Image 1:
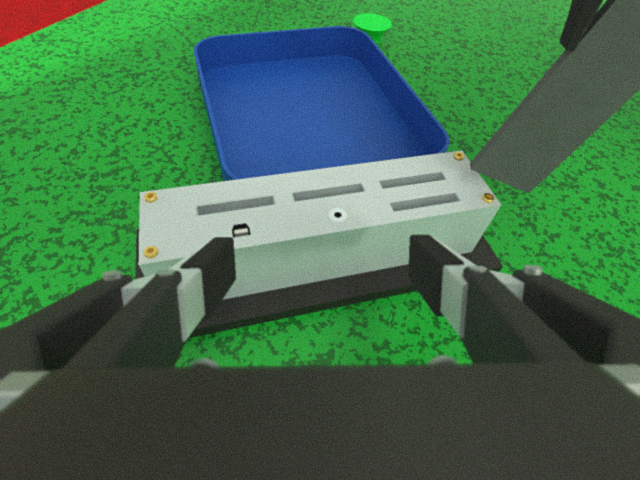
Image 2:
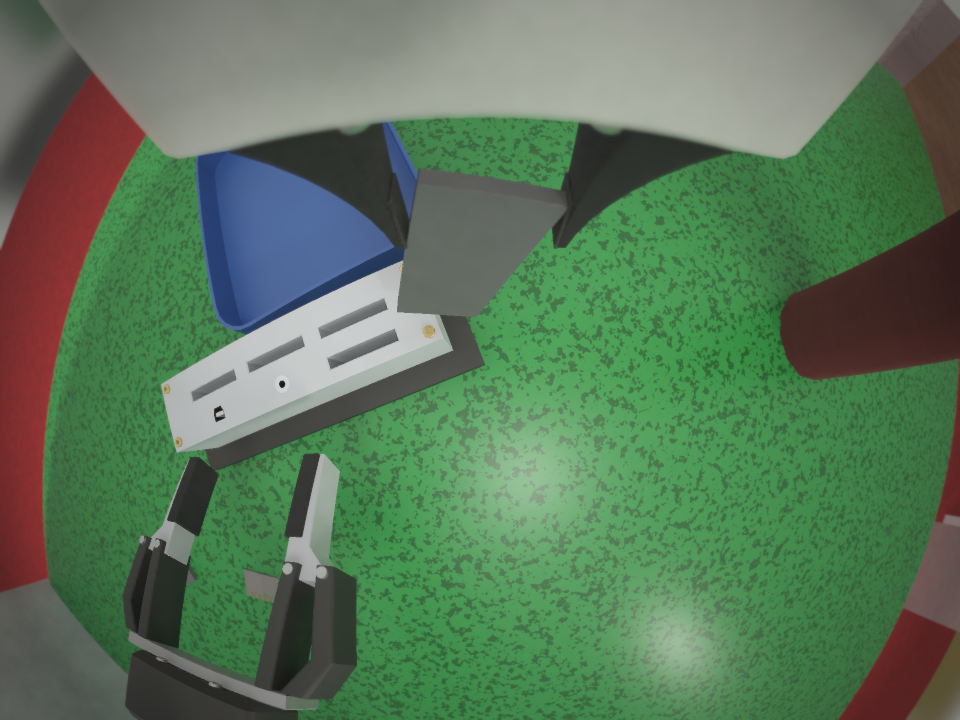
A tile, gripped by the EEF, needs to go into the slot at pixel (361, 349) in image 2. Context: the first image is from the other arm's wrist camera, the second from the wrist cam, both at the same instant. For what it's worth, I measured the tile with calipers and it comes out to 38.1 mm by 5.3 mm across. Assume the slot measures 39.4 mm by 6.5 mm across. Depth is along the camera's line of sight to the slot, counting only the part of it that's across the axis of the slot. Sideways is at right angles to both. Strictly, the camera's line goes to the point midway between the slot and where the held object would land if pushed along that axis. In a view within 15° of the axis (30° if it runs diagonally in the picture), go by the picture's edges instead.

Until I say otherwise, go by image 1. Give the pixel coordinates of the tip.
(499, 178)

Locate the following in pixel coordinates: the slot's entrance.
(425, 201)

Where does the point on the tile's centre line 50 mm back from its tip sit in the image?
(572, 101)

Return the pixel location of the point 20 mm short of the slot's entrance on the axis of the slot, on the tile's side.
(436, 173)

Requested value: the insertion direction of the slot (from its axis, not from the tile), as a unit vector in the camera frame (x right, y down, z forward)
[-0.07, 0.61, 0.79]

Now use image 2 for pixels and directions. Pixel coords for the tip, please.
(437, 309)

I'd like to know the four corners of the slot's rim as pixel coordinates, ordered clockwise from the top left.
(326, 357), (394, 328), (398, 340), (330, 369)

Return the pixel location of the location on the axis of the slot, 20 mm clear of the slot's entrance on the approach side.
(346, 343)

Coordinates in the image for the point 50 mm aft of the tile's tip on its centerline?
(457, 266)

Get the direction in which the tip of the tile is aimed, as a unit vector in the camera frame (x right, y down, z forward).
[-0.25, 0.19, 0.95]

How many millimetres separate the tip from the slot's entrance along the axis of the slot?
7.3 mm

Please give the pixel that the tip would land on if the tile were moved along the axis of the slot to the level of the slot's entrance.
(439, 313)

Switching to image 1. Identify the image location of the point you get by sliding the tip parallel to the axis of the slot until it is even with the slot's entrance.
(493, 188)

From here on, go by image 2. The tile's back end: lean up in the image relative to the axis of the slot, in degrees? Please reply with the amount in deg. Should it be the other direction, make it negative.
4

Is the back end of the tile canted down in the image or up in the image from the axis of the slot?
up

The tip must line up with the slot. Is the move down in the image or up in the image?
down

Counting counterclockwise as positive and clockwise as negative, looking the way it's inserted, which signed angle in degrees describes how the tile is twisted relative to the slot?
-22°

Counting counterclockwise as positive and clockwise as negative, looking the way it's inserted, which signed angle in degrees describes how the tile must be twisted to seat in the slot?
22°

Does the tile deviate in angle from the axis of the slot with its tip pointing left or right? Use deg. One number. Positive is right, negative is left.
-17

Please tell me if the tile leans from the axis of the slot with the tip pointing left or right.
left

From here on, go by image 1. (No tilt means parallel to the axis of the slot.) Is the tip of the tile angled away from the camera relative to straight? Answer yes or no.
no

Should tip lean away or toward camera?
away
